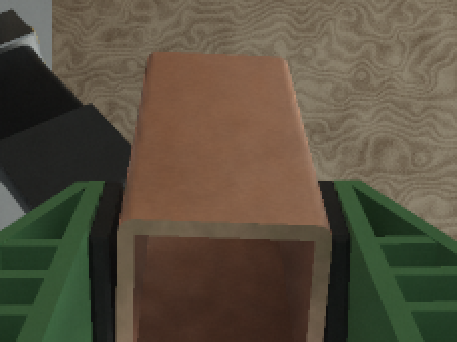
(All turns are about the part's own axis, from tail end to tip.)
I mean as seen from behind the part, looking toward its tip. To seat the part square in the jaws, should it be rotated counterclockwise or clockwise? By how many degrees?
counterclockwise, 2.9°
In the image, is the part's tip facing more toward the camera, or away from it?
away
